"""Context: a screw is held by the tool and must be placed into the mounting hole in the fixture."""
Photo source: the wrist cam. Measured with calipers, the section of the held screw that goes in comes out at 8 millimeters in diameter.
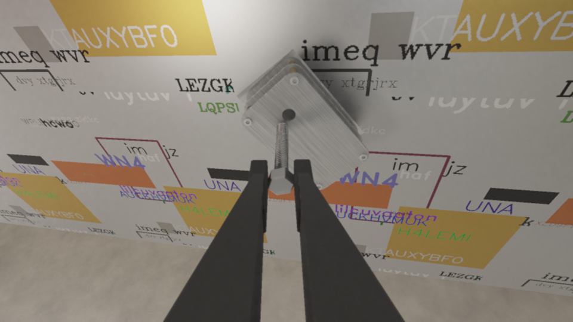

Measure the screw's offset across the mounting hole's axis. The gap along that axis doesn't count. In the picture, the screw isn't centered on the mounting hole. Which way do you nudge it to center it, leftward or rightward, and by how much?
Rightward, 5 mm
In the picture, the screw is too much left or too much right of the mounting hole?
Too much left
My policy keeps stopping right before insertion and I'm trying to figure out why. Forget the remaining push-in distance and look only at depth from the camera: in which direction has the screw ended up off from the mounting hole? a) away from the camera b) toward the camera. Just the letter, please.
a
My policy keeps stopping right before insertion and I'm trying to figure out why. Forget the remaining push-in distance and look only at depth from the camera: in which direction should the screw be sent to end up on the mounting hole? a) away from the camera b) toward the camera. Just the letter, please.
b
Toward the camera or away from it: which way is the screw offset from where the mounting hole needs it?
Away
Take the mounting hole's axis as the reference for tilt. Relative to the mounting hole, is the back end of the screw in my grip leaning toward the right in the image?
No
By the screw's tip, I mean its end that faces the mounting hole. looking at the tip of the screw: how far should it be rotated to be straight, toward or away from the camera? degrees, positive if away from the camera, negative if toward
+4°
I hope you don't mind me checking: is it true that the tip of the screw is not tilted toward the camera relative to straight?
No
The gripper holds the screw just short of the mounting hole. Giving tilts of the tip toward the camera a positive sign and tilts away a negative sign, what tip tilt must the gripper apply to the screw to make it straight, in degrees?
-4°
